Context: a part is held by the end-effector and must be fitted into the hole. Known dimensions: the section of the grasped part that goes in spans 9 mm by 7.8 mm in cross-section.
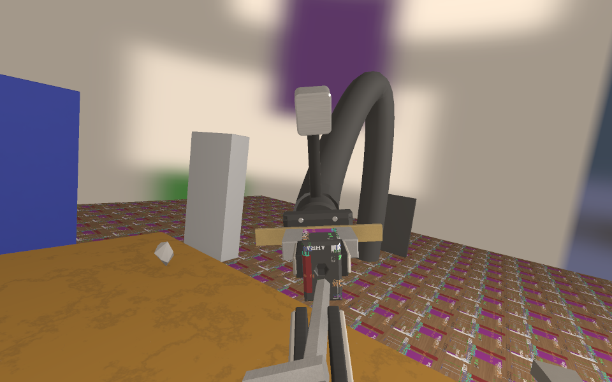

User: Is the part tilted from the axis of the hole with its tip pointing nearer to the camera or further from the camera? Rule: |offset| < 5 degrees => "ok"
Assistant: ok

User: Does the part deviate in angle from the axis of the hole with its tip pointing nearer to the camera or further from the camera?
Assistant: further

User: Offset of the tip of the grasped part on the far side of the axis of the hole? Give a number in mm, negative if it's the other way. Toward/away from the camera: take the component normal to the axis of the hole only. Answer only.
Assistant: -2.3

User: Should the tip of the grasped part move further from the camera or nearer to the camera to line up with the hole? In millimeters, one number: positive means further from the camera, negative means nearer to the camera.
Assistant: 2.3

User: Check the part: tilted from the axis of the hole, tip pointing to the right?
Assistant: yes

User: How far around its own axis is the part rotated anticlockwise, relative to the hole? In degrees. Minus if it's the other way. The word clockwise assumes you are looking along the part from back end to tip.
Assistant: 15.1

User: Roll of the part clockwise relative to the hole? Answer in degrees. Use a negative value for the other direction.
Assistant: -15.1

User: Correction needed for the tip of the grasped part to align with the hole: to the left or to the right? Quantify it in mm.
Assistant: 0.0 mm

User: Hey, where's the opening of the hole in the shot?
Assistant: [321, 269]

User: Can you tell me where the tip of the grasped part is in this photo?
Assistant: [322, 285]

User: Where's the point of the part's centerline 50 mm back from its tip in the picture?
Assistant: [316, 338]

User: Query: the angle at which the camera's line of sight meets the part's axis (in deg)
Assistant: 24.3 degrees

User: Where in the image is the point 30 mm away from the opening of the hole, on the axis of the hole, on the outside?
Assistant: [323, 291]

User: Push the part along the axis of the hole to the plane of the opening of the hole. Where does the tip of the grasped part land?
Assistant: [321, 266]

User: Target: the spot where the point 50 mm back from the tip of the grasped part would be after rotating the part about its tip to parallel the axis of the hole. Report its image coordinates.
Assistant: [328, 344]

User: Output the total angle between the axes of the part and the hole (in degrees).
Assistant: 6.1 degrees
